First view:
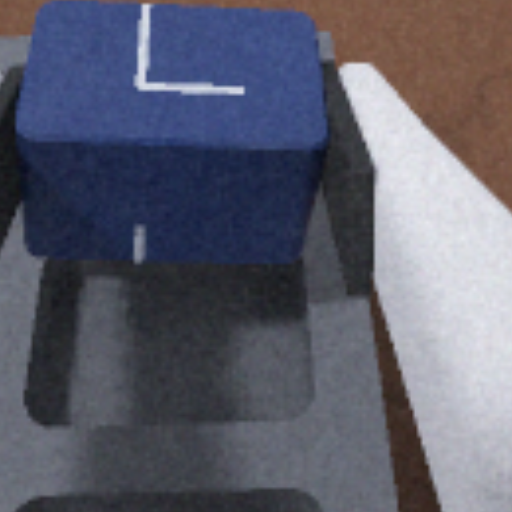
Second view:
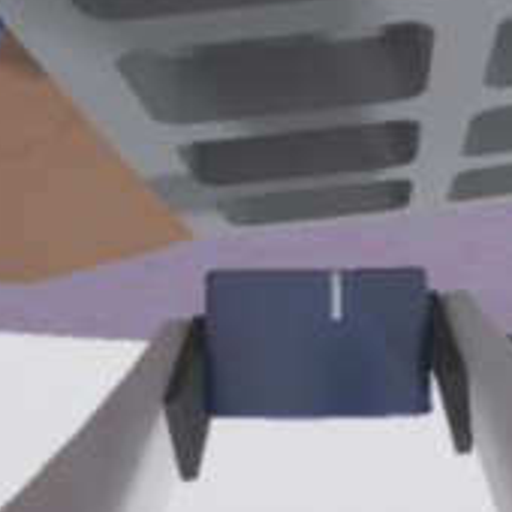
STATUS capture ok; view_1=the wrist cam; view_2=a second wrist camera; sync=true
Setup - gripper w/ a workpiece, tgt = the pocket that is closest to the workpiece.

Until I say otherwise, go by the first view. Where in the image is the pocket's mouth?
x=171, y=326

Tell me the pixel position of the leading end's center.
x=167, y=188

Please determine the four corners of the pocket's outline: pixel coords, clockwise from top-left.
x=44, y=244, x=301, y=238, x=318, y=420, x=19, y=428

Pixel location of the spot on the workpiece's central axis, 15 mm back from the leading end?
x=173, y=112

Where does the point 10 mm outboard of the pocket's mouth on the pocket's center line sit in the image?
x=168, y=290

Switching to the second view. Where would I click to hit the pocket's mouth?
x=302, y=156

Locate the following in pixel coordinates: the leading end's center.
x=318, y=276

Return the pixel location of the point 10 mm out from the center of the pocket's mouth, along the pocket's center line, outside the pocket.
x=308, y=217

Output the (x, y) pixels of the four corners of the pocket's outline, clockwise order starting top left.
x=169, y=144, x=423, y=116, x=415, y=164, x=202, y=188

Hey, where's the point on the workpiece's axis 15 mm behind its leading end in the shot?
x=320, y=367

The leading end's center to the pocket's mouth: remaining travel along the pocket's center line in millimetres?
17.7 mm

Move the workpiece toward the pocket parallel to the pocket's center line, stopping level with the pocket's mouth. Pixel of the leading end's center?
x=307, y=173

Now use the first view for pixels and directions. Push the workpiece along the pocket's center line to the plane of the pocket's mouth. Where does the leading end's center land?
x=172, y=257

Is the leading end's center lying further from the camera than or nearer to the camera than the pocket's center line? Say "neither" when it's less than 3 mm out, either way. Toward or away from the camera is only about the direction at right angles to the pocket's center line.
further

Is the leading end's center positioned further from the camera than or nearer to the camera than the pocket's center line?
further

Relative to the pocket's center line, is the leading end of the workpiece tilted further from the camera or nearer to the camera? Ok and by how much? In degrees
3° nearer

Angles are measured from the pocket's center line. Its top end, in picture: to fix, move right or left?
left

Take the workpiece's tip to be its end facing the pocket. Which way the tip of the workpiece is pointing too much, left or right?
It points too much to the left.

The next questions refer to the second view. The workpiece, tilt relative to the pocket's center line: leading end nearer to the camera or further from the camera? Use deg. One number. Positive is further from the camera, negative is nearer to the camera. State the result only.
-4

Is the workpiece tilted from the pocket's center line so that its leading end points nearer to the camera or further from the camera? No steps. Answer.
nearer
